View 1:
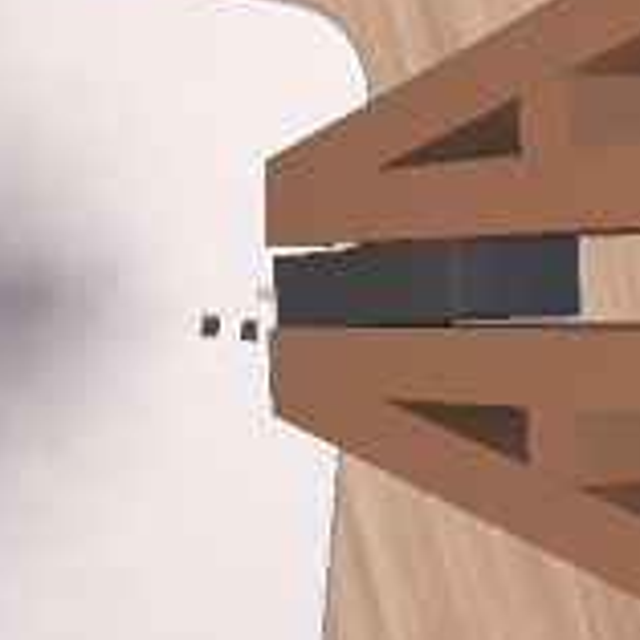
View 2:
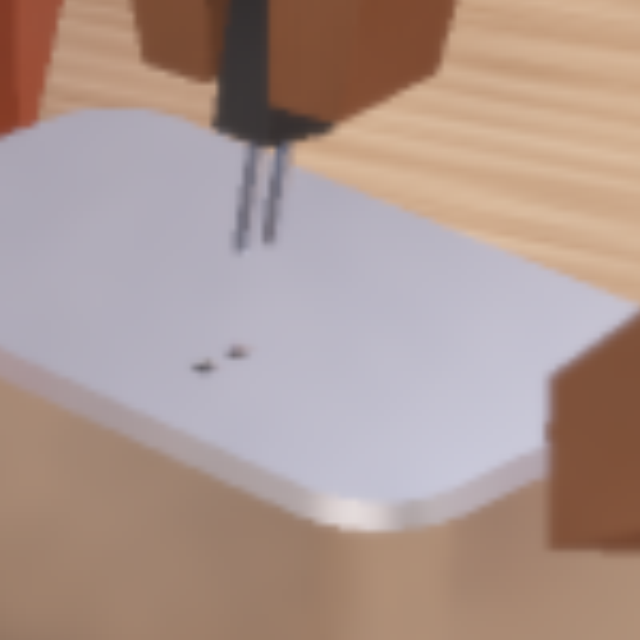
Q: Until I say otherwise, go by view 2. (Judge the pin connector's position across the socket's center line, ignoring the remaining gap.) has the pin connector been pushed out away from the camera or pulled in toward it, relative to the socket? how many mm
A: pulled in toward the camera, 0.7 mm
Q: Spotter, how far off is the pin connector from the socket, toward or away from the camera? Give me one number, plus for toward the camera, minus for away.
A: +0.7 mm
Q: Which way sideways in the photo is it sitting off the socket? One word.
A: right
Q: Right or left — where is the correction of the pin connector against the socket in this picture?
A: Left
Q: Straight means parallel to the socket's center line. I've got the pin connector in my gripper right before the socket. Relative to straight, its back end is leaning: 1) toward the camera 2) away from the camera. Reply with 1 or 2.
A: 2
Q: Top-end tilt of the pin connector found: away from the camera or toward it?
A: The top end is tilted 8.0° away from the camera.
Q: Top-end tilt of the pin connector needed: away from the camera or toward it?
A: The top end needs tilting 8.0° toward the camera.
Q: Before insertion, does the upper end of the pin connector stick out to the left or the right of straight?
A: right
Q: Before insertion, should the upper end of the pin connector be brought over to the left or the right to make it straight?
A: left
